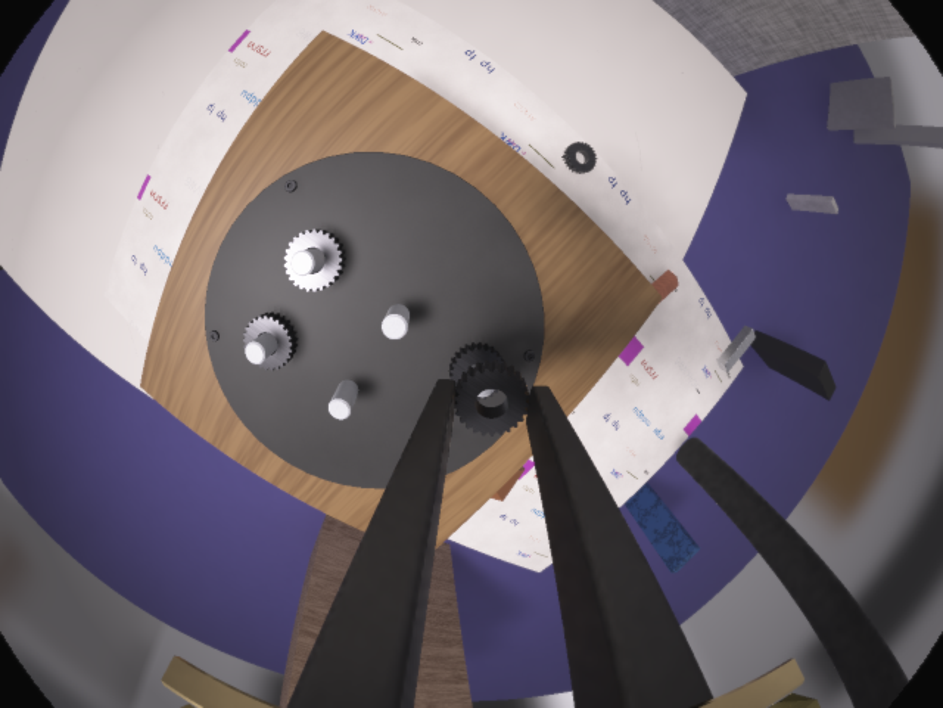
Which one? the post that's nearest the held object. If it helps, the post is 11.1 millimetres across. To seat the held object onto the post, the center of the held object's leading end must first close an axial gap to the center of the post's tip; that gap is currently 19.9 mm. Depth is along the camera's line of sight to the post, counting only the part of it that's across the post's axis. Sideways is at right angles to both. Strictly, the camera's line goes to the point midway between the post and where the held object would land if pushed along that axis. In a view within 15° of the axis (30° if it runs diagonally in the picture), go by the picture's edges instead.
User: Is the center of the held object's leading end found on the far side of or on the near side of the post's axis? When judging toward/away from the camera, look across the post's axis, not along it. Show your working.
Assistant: Leading end at [491, 393], post at [483, 387]
Gap along the axis ≈ 19.9 mm
Pushed straight on, it lands at [483, 373]
Its miss has a component of 12.6 px to the near side
Scale that way ≈ 1.99 px/mm
Offset = 12.6 / 1.99 = 6.3 mm
So: near side

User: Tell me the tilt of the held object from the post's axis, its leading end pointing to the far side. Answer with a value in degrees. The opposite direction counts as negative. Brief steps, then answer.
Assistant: Leading end at [491, 393]
10 mm back along its center line: [491, 405]
If it were straight, that would be at [496, 405]
The difference has a component of 1.4 px to the near side
At about 2.33 px/mm, that's 1.4 / 2.33 = 0.6 mm
Its back end leans asin(0.6 / 10) = 3° that way, so its leading end points to the far side
So: 3

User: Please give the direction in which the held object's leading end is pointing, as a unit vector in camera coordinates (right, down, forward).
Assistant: [0.03, -0.33, 0.94]
